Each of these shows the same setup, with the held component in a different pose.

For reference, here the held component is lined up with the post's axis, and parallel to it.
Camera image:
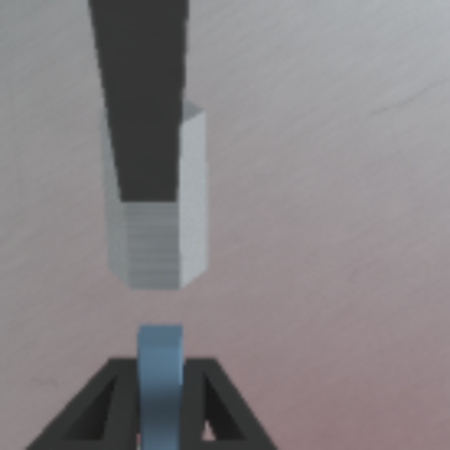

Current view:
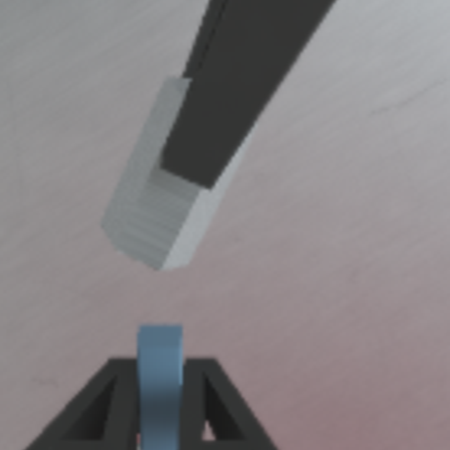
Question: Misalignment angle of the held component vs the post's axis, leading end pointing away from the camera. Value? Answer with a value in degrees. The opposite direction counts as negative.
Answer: -1
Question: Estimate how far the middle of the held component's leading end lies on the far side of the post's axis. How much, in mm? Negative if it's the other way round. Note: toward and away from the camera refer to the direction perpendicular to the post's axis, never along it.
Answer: 3.1
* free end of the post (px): (159, 335)
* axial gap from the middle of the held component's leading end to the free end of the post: 12.8 mm
